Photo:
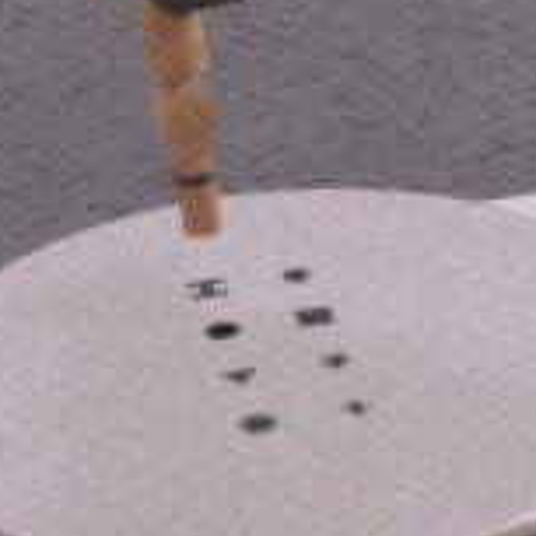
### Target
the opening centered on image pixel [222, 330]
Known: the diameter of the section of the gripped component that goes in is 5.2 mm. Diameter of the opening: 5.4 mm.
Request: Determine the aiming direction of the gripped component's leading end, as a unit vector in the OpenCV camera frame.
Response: [0.07, 0.82, 0.57]

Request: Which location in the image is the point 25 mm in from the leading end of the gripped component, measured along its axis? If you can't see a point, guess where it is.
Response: [174, 46]

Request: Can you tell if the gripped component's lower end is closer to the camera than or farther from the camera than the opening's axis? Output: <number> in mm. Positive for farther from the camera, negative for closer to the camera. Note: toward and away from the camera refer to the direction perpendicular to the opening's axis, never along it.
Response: -20.6

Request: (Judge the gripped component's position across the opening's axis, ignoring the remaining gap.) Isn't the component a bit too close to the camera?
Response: Yes

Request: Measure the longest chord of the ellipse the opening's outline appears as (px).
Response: 36 px

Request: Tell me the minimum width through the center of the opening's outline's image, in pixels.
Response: 17 px

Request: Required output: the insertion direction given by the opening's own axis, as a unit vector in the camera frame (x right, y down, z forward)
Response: [0.03, 0.78, 0.63]

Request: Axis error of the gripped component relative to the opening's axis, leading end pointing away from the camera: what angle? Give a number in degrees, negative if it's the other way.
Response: -4

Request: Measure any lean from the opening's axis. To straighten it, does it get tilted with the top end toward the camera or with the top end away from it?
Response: Top toward

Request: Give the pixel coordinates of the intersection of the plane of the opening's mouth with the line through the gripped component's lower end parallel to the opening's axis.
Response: [223, 397]

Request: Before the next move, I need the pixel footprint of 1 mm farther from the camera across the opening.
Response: 3.1
